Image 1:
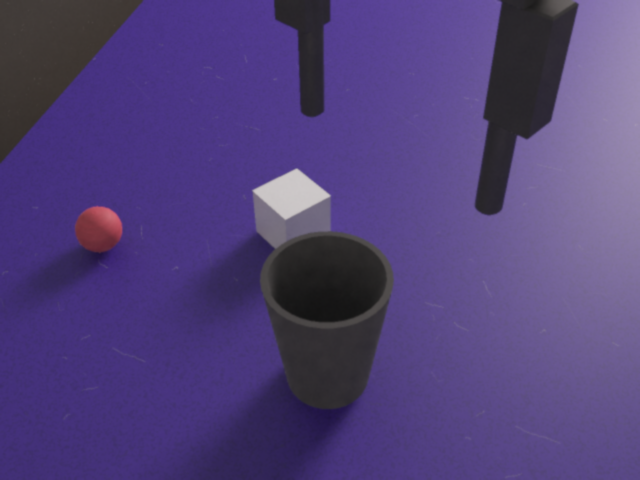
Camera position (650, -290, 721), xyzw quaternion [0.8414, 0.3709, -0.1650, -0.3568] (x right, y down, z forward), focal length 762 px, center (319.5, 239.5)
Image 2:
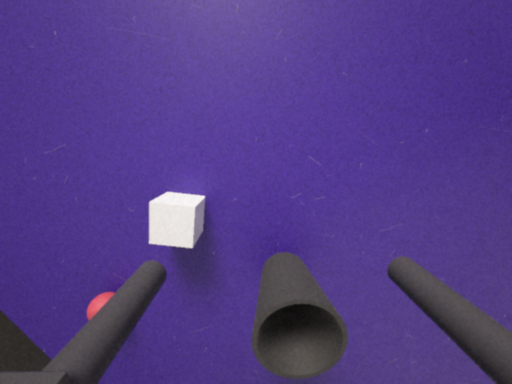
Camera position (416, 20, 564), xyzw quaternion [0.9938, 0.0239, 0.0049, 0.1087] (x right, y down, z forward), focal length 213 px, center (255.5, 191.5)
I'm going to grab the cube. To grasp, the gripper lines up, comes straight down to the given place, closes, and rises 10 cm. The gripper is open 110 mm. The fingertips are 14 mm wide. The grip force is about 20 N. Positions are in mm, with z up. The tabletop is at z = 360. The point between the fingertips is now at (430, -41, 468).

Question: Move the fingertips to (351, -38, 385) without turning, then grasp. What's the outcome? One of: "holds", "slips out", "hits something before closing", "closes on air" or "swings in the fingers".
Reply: holds

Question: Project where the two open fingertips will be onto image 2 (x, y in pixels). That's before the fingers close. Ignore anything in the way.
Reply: (115, 209) and (240, 207)

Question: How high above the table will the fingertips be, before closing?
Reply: 25 mm

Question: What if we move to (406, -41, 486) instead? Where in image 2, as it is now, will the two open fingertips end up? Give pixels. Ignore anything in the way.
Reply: (91, 294) and (354, 290)

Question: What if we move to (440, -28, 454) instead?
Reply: (195, 236) and (392, 233)
